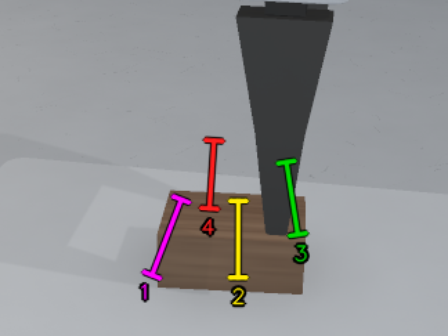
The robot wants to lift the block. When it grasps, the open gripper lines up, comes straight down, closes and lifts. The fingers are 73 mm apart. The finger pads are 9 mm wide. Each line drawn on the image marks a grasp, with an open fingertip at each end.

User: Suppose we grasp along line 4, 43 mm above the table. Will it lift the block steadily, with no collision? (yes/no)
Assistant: no
